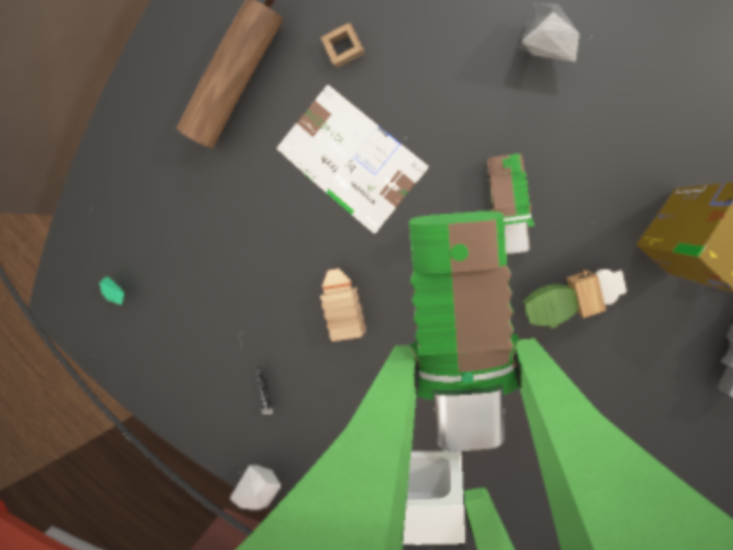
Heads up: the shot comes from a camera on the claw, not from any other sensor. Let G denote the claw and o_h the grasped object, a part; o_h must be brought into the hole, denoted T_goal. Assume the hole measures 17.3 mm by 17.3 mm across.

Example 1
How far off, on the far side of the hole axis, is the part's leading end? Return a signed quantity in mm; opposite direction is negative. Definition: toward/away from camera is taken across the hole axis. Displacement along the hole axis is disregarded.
+7.2
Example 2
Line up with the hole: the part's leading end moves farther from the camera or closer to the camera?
Closer
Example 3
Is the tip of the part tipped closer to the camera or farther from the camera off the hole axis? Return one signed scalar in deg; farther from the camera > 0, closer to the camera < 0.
-1.9
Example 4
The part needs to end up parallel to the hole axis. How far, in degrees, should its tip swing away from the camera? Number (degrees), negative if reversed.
+1.9
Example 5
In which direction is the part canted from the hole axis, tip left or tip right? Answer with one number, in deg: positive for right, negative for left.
+1.0
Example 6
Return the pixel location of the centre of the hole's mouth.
[416, 477]
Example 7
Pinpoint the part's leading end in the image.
[470, 433]
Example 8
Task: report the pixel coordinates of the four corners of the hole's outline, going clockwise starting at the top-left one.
[385, 457], [450, 456], [451, 498], [378, 498]
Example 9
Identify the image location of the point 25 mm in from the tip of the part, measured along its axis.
[465, 350]
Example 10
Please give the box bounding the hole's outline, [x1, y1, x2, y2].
[378, 456, 451, 498]
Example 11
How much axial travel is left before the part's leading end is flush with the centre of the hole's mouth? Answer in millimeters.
8.6 mm
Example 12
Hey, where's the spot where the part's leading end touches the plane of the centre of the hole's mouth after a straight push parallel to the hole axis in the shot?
[471, 457]
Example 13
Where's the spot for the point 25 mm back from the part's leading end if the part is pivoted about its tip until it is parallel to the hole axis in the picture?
[467, 351]
